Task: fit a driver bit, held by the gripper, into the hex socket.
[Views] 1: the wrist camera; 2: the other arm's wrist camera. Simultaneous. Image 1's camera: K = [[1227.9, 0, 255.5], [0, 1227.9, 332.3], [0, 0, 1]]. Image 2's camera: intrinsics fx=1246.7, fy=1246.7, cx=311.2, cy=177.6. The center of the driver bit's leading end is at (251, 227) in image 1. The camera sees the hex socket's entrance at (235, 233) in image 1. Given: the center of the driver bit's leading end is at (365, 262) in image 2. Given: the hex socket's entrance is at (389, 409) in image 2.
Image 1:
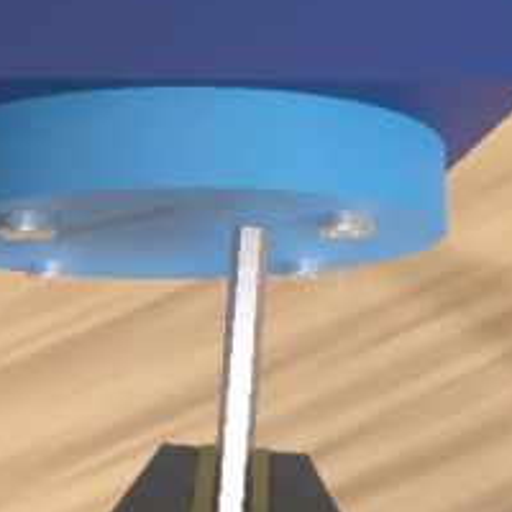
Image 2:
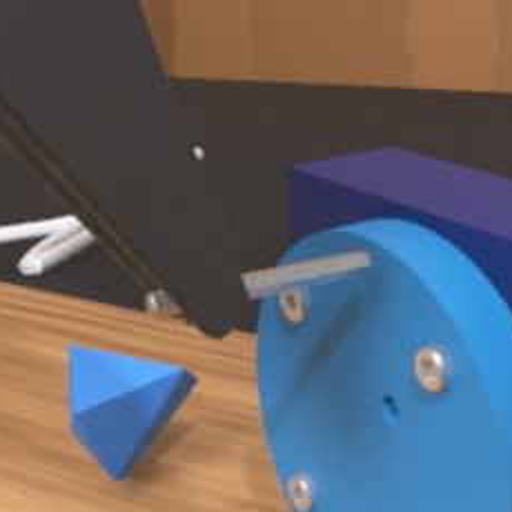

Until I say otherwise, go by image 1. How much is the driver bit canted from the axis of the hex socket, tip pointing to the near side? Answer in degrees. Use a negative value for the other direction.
-1
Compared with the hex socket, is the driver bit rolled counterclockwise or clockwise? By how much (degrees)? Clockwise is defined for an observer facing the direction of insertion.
4 deg counterclockwise
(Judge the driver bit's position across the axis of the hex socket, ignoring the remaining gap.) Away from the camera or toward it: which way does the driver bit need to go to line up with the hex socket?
away
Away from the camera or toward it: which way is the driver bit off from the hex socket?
toward
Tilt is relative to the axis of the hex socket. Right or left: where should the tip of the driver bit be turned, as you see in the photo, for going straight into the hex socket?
left
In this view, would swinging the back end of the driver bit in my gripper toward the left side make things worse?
Yes
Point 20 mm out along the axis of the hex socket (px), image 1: (239, 405)
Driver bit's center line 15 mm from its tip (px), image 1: (240, 381)
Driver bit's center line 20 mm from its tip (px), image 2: (238, 288)
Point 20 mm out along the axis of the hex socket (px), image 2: (276, 448)
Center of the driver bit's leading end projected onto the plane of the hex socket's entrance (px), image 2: (385, 257)
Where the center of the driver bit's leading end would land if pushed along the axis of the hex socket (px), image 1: (250, 191)
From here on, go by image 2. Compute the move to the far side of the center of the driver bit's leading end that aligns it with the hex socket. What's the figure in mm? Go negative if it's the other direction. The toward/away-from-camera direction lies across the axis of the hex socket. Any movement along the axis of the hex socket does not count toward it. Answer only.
10.3
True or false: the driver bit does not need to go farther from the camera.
False
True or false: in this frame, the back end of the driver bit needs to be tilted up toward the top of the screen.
False
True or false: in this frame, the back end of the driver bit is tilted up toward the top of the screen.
True
